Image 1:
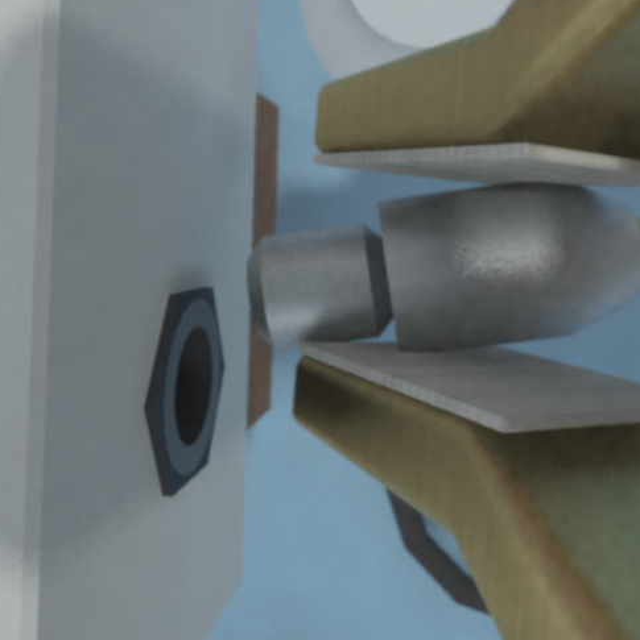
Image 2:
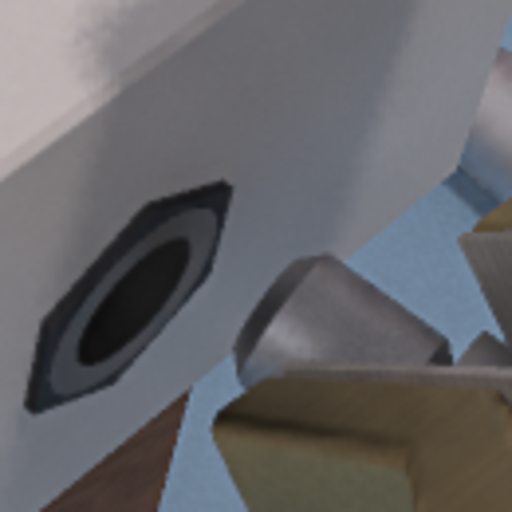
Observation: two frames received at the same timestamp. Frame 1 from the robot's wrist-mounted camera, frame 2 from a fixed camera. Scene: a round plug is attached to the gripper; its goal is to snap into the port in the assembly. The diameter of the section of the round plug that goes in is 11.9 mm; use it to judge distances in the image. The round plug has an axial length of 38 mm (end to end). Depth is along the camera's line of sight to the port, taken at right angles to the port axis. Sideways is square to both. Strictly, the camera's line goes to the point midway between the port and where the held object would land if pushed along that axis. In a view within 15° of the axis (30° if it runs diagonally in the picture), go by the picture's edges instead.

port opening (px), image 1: (194, 385)
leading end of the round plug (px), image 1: (255, 295)
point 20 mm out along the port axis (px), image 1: (390, 399)
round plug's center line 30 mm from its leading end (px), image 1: (546, 257)
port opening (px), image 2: (134, 301)
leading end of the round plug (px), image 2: (265, 304)
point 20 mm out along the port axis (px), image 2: (339, 486)
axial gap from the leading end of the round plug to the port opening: 5.4 mm
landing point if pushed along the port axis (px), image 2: (212, 258)
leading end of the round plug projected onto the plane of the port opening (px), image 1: (206, 292)
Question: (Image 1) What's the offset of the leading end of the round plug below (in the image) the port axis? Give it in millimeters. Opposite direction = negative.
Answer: -9.5
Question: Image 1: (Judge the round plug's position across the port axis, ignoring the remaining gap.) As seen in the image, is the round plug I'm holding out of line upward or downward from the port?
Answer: upward
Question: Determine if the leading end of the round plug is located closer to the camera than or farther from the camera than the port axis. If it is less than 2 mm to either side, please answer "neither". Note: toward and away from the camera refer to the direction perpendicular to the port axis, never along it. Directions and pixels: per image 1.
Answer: neither
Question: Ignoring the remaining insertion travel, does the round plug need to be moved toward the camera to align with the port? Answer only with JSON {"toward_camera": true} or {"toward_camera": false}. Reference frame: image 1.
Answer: {"toward_camera": true}
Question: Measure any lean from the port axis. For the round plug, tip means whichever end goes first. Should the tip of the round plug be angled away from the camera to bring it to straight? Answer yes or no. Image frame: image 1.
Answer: yes
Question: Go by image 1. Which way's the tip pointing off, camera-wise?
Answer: Toward the camera.
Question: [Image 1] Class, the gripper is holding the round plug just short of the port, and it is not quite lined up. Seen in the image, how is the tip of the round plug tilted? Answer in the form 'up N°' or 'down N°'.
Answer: down 10°
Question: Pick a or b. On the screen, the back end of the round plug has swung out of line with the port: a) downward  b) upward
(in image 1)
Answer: b
